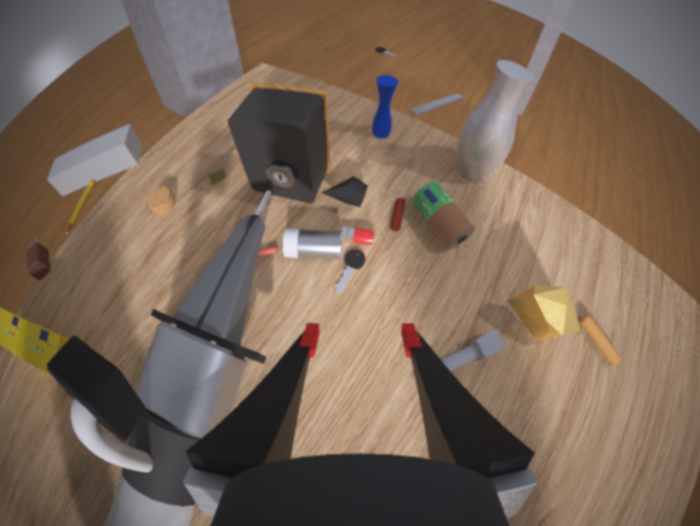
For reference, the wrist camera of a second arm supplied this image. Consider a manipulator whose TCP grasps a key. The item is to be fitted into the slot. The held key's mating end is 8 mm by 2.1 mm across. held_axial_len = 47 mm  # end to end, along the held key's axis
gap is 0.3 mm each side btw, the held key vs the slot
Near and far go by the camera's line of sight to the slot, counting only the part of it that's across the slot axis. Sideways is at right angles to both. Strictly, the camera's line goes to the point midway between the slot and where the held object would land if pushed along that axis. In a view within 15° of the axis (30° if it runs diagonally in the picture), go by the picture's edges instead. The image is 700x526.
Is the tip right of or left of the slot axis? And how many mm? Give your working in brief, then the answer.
Tip at (270, 191), slot at (280, 177)
Gap along the axis ≈ 19.6 mm
Pushed straight in, it lands at (278, 174)
Its miss has a component of 2.5 px left
Scale that way ≈ 1.08 px/mm
Offset = 2.5 / 1.08 = 2.3 mm
So: 2.3 mm left
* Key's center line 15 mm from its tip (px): (263, 205)
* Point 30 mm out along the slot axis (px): (267, 203)
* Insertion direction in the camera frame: [0.25, -0.85, 0.47]
